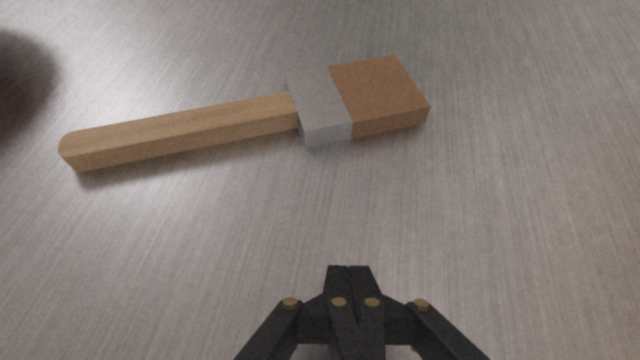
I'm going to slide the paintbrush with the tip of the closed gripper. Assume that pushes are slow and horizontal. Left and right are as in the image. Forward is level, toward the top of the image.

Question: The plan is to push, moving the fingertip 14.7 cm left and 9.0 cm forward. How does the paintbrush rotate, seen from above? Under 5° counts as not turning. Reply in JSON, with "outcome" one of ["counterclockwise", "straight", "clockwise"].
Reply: {"outcome": "clockwise"}

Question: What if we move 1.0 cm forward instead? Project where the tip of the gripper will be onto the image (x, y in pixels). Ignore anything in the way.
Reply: (347, 252)
